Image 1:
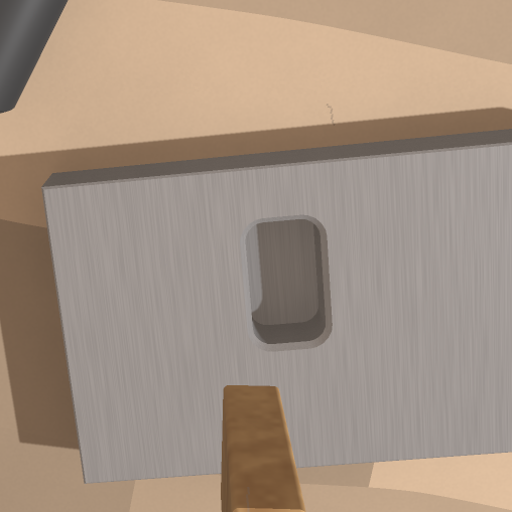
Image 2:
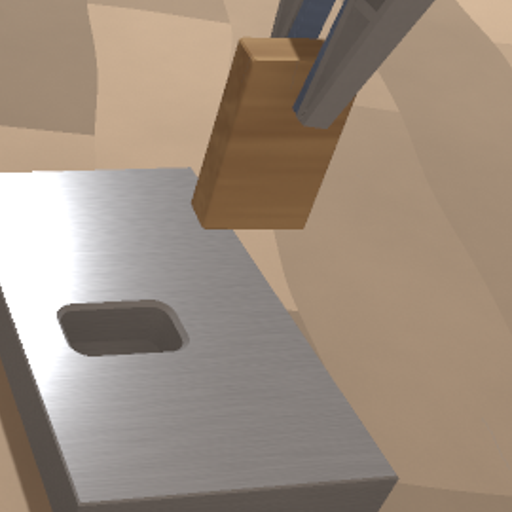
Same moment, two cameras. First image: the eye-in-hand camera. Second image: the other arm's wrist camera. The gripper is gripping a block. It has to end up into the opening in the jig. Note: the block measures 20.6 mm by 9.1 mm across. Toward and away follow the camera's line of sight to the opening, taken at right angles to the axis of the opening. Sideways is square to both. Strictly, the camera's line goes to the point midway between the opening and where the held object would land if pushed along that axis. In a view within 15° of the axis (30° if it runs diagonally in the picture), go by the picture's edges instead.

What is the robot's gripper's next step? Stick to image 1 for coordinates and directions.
Roll the block 6° counterclockwise, as seen from its rear end. Move the block 12.5 mm right and 11.4 mm to the near side. Then slide it straight in.
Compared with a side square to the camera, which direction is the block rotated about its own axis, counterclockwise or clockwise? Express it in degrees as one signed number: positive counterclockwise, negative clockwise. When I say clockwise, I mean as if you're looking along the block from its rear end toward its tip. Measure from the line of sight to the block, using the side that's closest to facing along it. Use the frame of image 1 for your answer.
-8
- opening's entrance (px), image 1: (286, 284)
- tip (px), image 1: (249, 442)
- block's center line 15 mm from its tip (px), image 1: (255, 491)
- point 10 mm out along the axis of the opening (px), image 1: (292, 301)
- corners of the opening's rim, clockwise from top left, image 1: (244, 225), (319, 218), (327, 341), (254, 347)
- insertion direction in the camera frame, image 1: [0.04, -0.25, 0.97]
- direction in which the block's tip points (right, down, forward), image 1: [0.04, -0.22, 0.98]
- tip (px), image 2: (246, 216)
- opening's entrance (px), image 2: (122, 327)
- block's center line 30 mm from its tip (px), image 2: (292, 81)
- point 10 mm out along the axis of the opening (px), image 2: (132, 294)
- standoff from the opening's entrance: 39.4 mm
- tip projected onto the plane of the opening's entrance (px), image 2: (192, 357)
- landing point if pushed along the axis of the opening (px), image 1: (237, 346)
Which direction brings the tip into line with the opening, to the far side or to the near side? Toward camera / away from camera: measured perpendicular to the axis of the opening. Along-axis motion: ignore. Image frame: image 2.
far side
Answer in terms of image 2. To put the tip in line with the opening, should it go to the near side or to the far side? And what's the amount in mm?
far side, 2.5 mm
